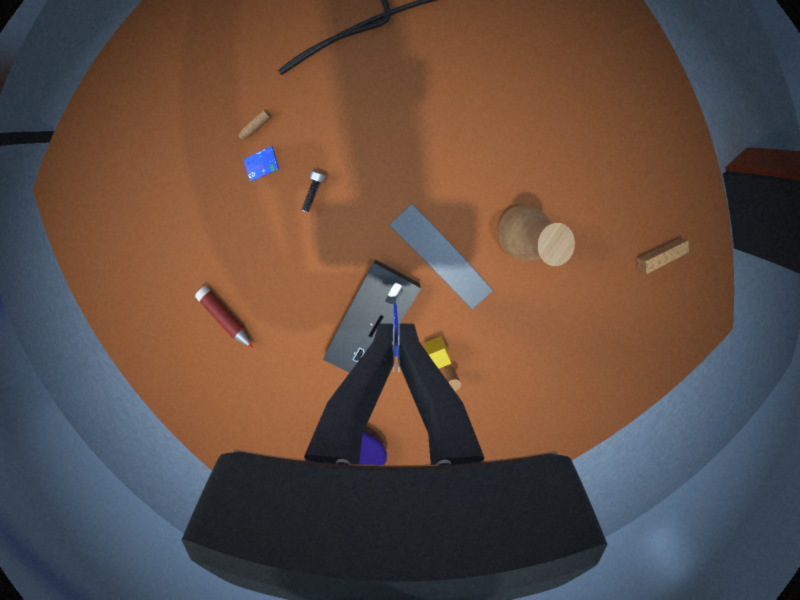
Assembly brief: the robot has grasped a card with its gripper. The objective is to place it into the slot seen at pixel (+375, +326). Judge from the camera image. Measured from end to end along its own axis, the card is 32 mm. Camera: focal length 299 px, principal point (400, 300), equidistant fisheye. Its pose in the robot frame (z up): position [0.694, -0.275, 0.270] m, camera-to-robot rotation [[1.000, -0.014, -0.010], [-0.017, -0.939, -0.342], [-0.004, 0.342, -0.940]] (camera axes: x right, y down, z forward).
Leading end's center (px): (395, 317)
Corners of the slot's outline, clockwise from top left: (380, 315), (383, 316), (371, 337), (368, 336)
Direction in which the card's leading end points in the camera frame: [-0.05, -0.42, 0.90]
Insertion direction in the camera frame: [0.00, -0.34, 0.94]
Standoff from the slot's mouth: 52.9 mm
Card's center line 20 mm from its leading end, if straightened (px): (394, 329)
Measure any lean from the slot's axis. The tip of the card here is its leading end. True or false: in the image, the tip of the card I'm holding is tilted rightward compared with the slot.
False
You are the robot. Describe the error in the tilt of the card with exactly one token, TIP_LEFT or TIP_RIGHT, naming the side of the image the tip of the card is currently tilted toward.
TIP_LEFT
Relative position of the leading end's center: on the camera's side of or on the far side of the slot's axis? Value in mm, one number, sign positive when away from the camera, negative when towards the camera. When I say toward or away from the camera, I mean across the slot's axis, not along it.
-34.2
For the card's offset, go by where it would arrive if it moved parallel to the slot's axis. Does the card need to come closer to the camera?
No.
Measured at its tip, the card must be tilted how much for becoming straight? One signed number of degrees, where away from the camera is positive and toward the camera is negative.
+4.7°
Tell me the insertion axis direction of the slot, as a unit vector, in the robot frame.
[0.00, 0.00, -1.00]
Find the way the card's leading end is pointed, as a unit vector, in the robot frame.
[-0.05, 0.09, -0.99]
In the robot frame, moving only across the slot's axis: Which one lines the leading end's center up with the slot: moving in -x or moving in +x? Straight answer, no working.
-x
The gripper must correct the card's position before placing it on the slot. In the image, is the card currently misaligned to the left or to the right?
To the right
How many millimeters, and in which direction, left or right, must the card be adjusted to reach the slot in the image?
14.8 mm, left
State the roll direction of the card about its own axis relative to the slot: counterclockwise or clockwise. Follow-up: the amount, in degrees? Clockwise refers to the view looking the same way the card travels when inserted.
Counterclockwise, 29.3°
